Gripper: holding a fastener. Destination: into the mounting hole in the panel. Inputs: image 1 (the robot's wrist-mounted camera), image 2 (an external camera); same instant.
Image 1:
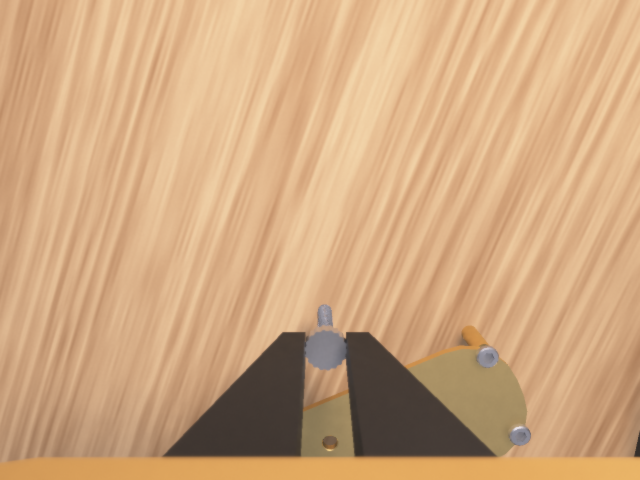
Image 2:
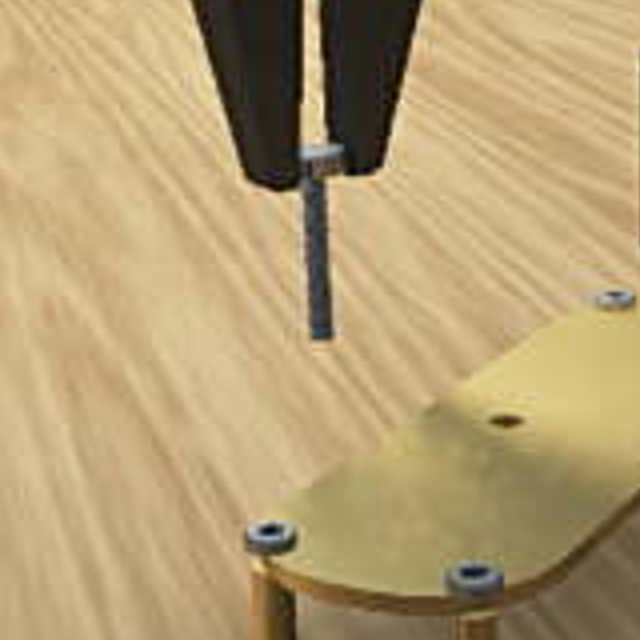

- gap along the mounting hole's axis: 1.5 mm
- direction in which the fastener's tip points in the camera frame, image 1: [0.00, -0.18, 0.98]
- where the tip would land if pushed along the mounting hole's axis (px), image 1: [324, 309]
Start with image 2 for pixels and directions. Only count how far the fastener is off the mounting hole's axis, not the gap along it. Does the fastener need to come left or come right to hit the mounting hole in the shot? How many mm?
Right, 25.6 mm
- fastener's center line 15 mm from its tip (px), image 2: [316, 241]
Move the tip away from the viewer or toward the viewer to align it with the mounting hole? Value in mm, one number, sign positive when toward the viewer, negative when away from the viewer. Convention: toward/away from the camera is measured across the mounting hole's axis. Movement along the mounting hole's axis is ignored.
+32.3
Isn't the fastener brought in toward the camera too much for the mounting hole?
No
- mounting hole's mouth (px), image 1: [330, 443]
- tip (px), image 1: [324, 310]
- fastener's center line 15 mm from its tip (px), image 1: [325, 329]
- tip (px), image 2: [321, 339]
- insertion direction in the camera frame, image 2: [0.03, 0.97, 0.25]
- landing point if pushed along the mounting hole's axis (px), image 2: [322, 348]
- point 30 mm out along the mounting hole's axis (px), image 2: [503, 202]
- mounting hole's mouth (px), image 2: [507, 420]
